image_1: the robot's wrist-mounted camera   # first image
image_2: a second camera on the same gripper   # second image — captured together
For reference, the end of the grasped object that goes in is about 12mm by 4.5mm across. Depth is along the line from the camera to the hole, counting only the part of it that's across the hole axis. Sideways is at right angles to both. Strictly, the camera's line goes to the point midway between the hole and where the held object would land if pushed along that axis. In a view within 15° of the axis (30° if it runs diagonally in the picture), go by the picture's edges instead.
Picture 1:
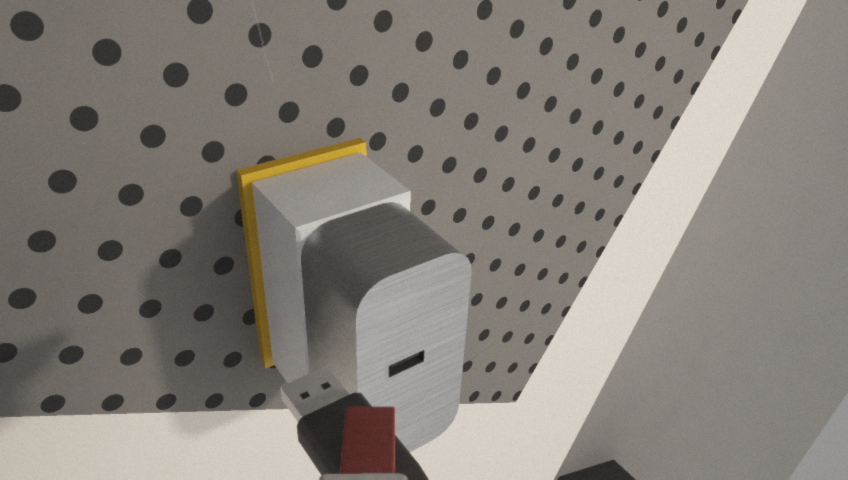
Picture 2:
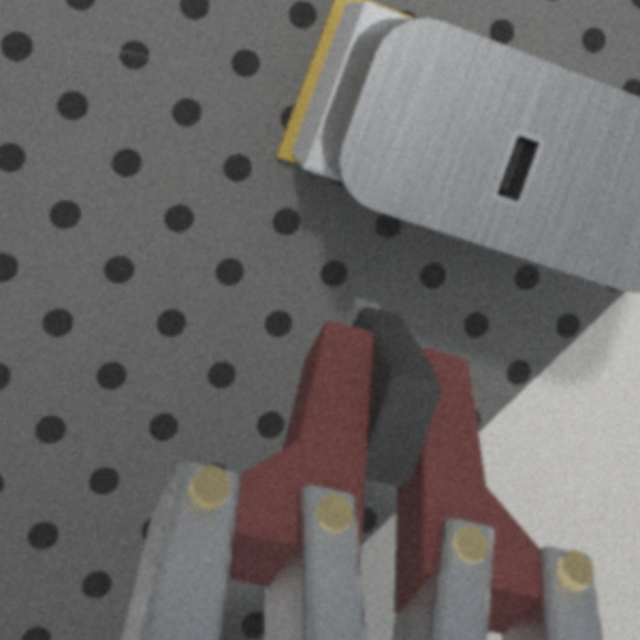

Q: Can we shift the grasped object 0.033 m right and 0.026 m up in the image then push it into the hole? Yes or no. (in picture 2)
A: Yes. It's already straight, so go ahead.
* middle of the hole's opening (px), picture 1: (406,363)
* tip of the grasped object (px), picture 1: (304,382)
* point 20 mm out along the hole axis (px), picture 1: (448,408)
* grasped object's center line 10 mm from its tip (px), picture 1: (325,409)
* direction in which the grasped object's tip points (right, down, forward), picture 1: [-0.57, -0.48, 0.67]
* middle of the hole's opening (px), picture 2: (518,168)
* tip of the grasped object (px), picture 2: (355,333)
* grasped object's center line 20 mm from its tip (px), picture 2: (374,373)
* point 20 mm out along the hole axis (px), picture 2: (554,186)
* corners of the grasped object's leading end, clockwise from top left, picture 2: (354,297), (378,304), (355,368), (331,362)
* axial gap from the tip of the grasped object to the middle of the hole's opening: 0.011 m
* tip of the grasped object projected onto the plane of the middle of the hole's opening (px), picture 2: (346,314)
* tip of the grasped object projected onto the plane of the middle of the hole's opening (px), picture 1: (284,354)

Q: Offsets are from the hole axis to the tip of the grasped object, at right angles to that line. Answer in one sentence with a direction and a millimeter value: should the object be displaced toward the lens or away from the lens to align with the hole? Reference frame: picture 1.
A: It should be displaced 36 mm away from the lens.

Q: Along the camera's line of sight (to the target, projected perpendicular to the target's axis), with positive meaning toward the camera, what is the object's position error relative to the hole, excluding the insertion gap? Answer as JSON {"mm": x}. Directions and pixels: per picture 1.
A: {"mm": 36}
